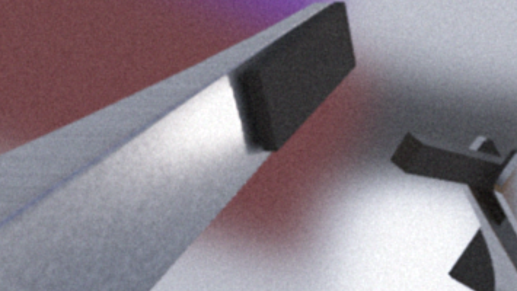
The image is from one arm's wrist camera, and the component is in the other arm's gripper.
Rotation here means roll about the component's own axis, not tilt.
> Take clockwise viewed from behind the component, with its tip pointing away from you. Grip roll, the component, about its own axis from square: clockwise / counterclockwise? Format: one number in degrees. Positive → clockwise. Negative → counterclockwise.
-12
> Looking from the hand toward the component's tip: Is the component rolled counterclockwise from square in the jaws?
yes
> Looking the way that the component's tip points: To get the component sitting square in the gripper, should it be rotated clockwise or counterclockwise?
clockwise
